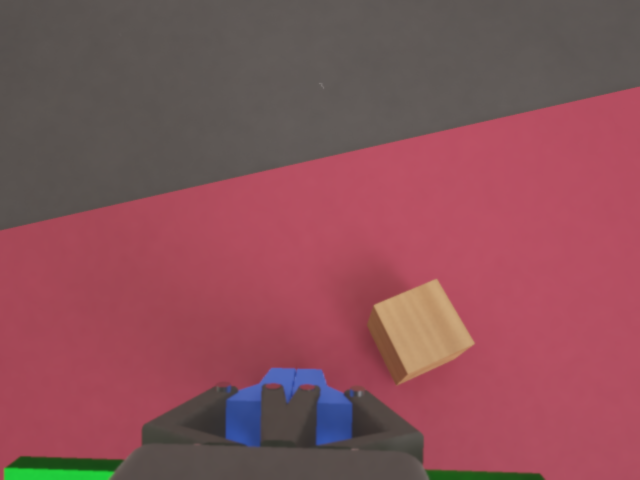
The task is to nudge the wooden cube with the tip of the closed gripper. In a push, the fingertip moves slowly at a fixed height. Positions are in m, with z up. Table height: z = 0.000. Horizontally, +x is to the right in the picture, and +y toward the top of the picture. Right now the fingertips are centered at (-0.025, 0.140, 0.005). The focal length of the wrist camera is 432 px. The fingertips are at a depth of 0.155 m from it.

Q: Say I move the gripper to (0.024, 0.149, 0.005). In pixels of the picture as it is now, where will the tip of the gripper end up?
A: (426, 363)

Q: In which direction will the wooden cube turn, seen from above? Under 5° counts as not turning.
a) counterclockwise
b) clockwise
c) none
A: a
